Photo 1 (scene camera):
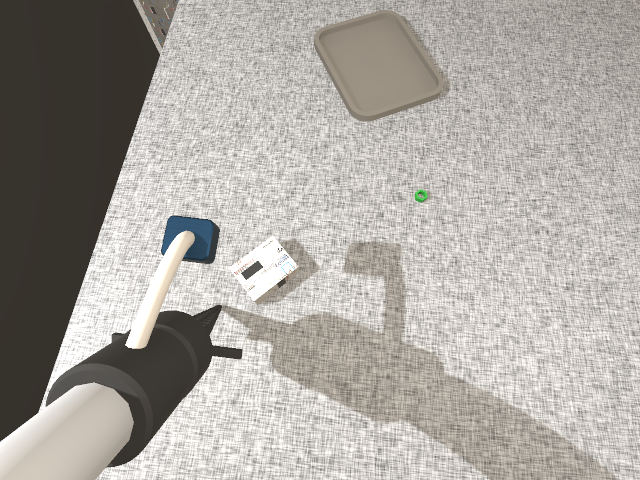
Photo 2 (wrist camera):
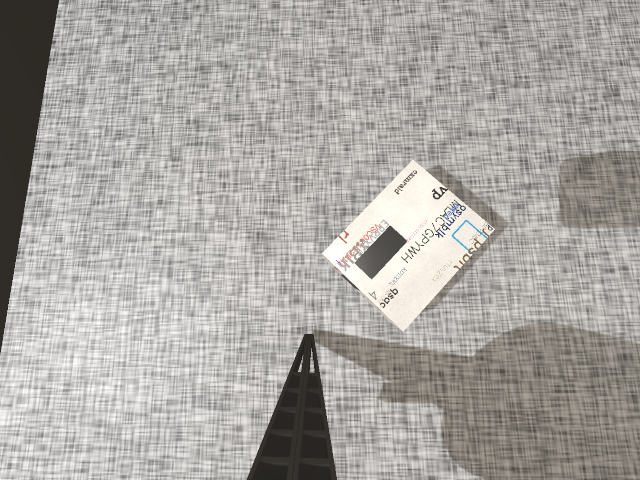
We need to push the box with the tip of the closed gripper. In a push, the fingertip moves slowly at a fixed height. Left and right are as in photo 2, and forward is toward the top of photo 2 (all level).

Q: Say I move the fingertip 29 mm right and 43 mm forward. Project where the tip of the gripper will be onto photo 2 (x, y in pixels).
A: (356, 264)

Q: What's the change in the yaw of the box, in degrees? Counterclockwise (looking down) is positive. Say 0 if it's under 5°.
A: -7

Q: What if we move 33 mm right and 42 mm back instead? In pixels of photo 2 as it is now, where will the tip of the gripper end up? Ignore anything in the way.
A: (368, 416)

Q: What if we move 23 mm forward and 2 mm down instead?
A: (309, 297)
